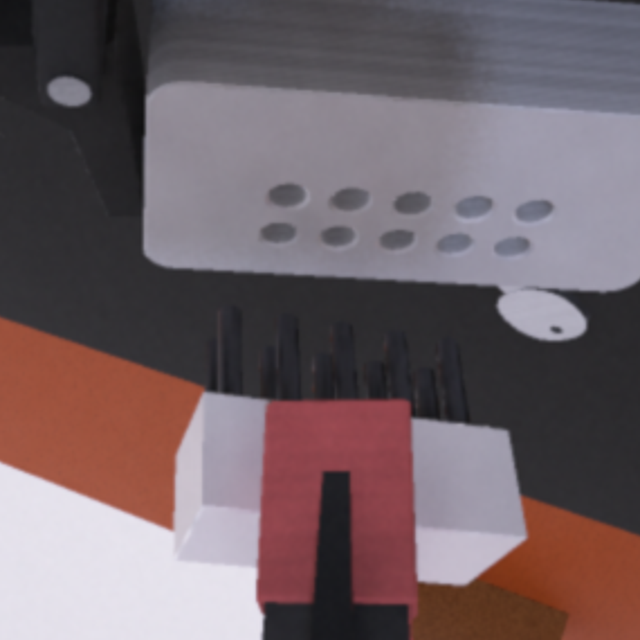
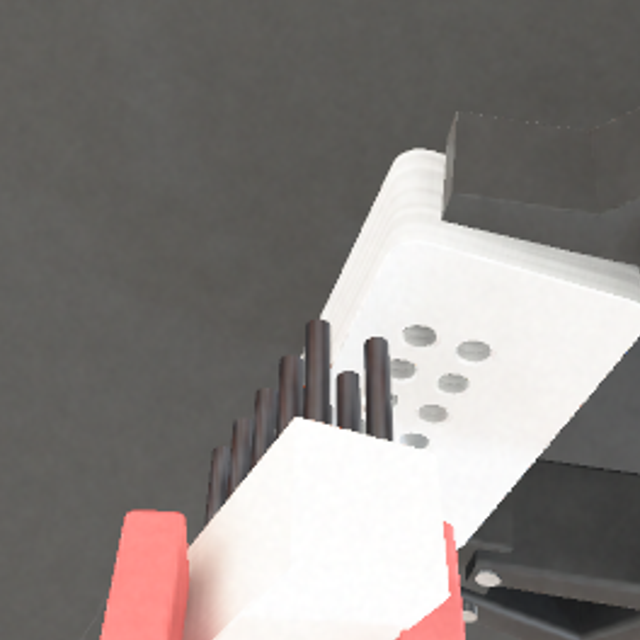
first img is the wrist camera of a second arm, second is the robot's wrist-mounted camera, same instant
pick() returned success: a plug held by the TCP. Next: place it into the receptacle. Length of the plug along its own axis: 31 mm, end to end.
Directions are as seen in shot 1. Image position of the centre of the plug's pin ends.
(331, 343)
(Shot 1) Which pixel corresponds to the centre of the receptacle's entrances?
(404, 224)
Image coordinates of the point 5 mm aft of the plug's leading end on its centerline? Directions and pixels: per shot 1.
(333, 373)
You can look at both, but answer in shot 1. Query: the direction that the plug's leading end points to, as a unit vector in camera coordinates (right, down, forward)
[-0.01, -0.85, 0.53]
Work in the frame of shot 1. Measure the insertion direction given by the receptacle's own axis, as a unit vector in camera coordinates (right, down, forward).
[0.00, -0.90, 0.44]
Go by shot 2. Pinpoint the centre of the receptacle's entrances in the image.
(407, 409)
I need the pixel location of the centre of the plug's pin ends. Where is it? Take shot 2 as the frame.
(294, 401)
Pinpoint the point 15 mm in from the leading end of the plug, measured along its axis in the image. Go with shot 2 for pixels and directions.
(290, 511)
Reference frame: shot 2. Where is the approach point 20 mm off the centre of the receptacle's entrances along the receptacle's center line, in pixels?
(402, 542)
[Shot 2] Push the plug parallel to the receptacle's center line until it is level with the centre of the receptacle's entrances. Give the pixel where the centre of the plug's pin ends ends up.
(302, 351)
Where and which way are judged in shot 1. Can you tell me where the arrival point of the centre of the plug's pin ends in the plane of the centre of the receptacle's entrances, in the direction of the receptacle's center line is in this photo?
(329, 294)
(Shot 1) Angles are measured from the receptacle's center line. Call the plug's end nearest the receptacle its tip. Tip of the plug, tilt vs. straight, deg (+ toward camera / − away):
-5.5°
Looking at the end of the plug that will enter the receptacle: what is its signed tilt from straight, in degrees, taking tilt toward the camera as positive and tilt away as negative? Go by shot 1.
-5.5°
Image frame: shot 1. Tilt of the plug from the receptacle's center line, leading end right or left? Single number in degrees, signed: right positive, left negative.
-1.3
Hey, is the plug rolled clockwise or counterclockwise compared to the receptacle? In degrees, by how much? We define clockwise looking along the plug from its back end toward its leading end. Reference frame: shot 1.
8.7° clockwise
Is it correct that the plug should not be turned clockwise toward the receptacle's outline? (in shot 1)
Yes
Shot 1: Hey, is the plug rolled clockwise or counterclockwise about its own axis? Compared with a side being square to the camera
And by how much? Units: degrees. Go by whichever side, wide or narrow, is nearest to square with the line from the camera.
21.5° clockwise
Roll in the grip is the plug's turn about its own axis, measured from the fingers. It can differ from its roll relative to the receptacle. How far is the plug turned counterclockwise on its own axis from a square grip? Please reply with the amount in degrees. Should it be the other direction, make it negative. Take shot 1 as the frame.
-22.6
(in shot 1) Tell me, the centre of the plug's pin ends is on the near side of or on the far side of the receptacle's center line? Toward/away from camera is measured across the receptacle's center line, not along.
far side
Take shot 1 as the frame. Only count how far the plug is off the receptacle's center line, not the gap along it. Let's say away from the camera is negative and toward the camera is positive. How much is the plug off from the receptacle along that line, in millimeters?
-15.7 mm
